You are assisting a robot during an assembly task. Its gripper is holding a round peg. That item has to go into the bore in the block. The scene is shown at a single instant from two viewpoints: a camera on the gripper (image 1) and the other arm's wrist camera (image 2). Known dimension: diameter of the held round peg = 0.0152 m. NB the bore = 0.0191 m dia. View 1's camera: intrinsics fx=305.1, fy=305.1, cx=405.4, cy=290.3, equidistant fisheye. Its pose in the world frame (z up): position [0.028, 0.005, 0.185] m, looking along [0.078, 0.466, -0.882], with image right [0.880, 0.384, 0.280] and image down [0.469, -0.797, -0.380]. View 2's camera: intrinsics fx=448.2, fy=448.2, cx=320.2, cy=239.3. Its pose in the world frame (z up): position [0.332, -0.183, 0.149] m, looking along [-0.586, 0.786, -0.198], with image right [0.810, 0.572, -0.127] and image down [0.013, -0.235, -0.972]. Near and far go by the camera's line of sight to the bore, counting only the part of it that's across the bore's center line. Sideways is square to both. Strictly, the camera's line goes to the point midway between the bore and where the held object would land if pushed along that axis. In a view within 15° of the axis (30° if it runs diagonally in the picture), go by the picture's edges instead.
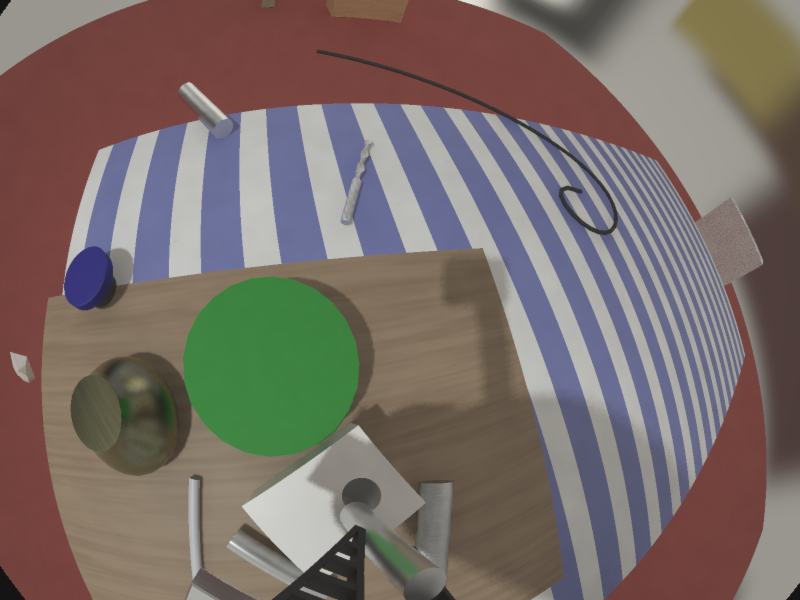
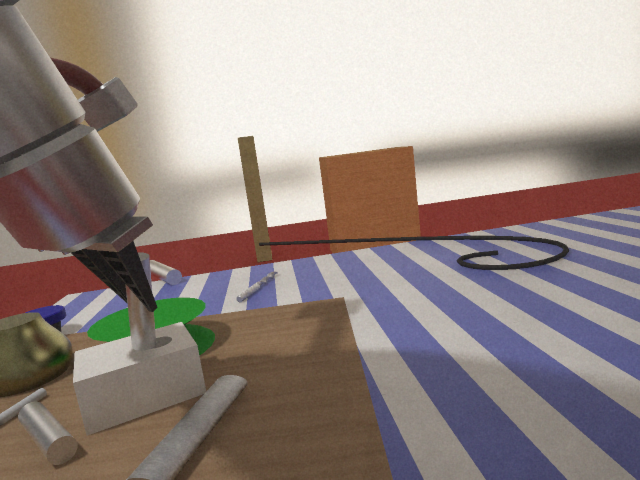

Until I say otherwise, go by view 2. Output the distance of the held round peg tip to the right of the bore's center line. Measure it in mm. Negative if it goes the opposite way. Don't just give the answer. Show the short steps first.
Tip at [144, 344], bore at [157, 342]
Gap along the axis ≈ 3.5 mm
Pushed straight in, it lands at [145, 348]
Its miss has a component of 13.6 px to the left
Scale that way ≈ 1.62 px/mm
Offset = 13.6 / 1.62 = 8.4 mm
Answer: -8.4
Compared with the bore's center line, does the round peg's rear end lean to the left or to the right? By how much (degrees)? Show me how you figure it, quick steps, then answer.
Tip at [144, 344]
30 mm back along its center line: [140, 303]
If it were straight, that would be at [134, 301]
The difference has a component of 5.3 px to the right
At about 1.69 px/mm, that's 5.3 / 1.69 = 3.1 mm
Its rear end leans asin(3.1 / 30) = 6° that way, so its tip points to the left
Answer: right, 6°
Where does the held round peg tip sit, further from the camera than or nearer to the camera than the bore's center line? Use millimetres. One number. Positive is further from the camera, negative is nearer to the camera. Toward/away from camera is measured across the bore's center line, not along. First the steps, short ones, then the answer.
View 2: tip at [144, 344], bore at [157, 342]
View 1: tip at [355, 515], bore at [361, 495]
Let g be the gap along the axis, d the offset away from view 2's camera, and s the offset to the right in view 2
s ≈ -8.4 mm
In view 2 it looks 1.4 mm out along the axis: 0.94 g + 0.34 d = 1.4
In view 1 it looks 7.4 mm out along the axis: 0.3 g - 0.94 d - 0.14 s = 7.4
Solving: g = 3.5 mm, d = -5.5 mm
Answer: -5.5
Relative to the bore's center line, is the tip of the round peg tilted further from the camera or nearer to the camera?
further
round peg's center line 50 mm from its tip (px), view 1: [406, 568]
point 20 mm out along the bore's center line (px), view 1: [368, 507]
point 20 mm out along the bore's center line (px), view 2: [151, 314]
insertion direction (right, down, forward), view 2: [0.13, 0.97, 0.20]
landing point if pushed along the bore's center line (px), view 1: [354, 513]
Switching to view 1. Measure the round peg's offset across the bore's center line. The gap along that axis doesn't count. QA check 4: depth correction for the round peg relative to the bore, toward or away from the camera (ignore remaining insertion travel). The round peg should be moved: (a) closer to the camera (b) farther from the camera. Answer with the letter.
a
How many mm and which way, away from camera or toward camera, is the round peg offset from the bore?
7.2 mm away from the camera.
